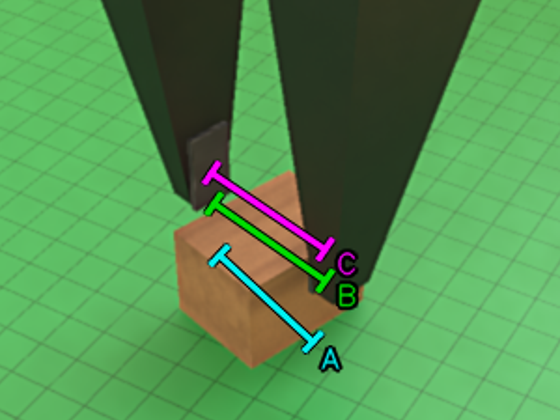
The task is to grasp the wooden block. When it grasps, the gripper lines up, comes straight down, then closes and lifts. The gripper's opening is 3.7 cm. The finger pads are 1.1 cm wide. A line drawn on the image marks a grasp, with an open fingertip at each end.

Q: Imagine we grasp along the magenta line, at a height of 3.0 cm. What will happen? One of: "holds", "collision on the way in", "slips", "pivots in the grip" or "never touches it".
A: never touches it
